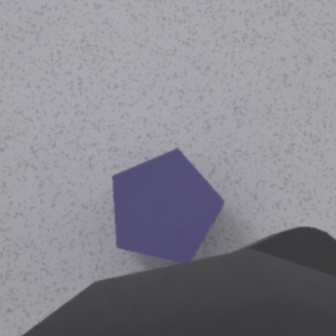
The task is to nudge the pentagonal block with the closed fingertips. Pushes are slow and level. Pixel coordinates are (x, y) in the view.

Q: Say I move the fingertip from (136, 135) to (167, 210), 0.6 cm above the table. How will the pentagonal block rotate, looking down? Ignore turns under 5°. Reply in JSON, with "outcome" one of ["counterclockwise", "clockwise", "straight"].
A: {"outcome": "straight"}
